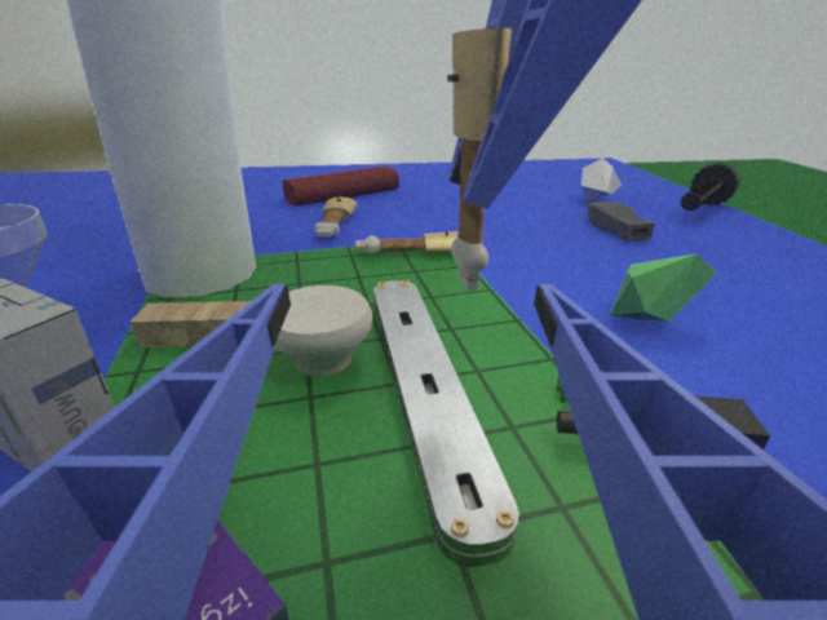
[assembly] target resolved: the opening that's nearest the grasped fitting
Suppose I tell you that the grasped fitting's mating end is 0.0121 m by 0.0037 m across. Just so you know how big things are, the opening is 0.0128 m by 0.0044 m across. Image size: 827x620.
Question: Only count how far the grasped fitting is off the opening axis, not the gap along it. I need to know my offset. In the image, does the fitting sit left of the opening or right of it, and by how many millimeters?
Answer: Right of it, 12.8 mm
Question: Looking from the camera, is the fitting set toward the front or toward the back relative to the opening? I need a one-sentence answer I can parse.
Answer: It is set toward the front.
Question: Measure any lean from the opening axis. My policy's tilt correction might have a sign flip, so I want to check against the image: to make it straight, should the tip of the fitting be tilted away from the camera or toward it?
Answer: The tip should be tilted away from the camera.
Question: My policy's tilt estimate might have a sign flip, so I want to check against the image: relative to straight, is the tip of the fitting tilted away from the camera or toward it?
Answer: The tip is tilted toward the camera.
